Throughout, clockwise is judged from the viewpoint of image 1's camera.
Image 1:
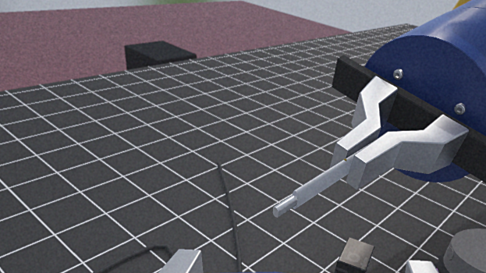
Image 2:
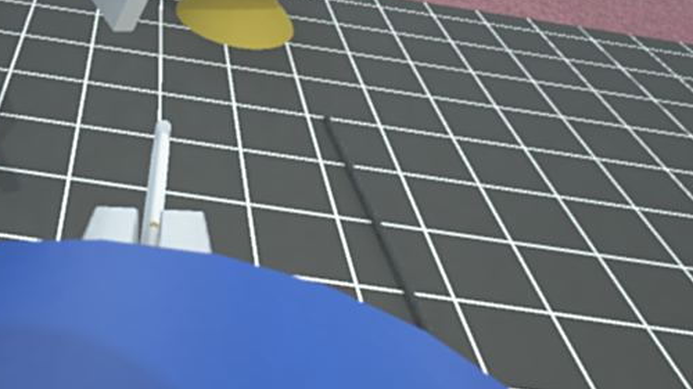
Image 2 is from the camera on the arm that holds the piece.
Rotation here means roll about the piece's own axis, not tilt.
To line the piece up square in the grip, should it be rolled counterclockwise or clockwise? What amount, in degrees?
Clockwise, 7.8 degrees
